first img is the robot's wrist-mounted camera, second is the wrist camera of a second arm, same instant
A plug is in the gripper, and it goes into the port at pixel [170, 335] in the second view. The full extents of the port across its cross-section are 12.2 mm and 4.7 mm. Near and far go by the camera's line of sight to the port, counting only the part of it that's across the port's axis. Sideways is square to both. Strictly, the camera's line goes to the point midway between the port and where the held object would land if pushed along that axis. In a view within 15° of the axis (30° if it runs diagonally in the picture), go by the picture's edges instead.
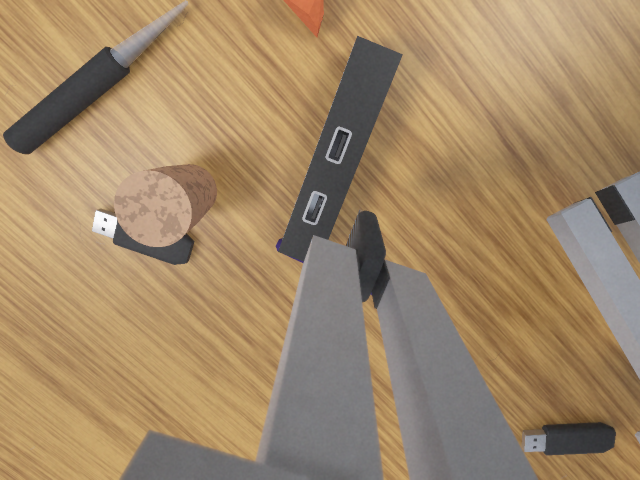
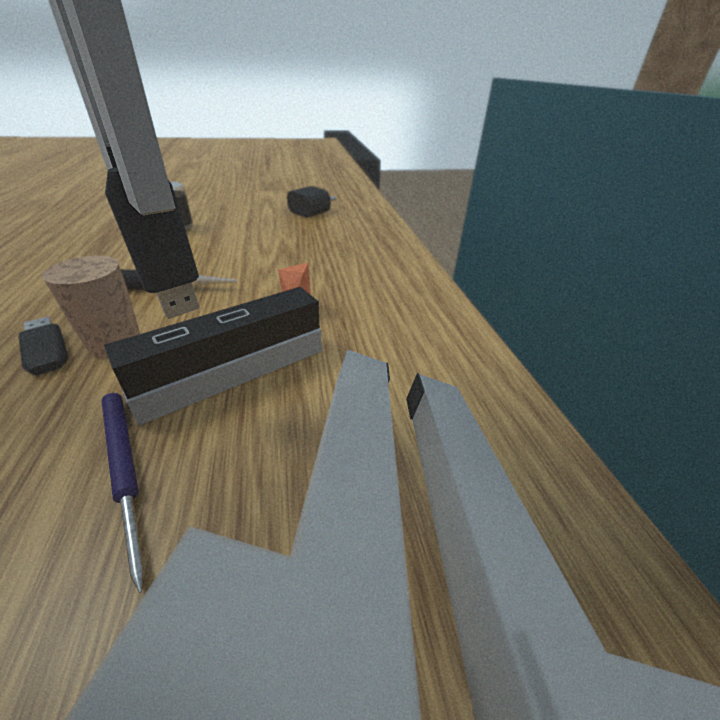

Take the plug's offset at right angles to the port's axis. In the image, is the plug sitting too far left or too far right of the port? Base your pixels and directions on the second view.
Right
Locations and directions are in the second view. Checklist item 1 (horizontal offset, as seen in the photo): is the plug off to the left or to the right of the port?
Right
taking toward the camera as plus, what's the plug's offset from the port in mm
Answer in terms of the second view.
+17.1 mm
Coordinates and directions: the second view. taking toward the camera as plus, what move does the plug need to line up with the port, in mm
-17.1 mm
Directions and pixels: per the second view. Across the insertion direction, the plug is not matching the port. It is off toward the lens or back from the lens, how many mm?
Toward the lens, 17.1 mm.
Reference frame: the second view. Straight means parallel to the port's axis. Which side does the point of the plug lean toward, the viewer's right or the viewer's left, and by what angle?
The viewer's right, 2°
